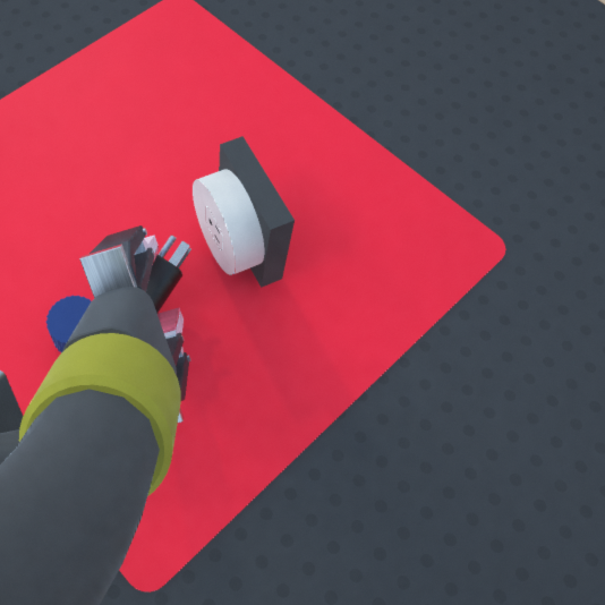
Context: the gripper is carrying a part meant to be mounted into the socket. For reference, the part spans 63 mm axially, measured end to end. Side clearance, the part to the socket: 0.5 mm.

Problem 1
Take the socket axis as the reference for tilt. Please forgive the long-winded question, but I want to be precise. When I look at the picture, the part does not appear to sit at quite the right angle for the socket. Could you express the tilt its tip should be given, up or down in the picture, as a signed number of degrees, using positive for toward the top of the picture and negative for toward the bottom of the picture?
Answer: -35°

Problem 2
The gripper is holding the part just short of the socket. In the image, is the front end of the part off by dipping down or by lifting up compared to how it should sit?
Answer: up

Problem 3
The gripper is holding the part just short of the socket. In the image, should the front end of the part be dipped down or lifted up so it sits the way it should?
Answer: down
